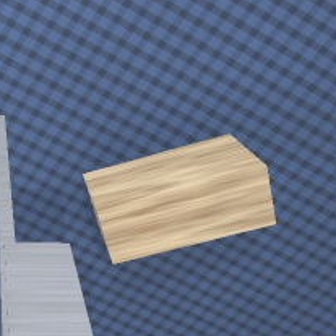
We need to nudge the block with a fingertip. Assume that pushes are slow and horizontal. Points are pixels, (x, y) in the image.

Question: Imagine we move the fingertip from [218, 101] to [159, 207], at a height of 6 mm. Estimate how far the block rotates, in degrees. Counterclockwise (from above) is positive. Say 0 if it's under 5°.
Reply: -30
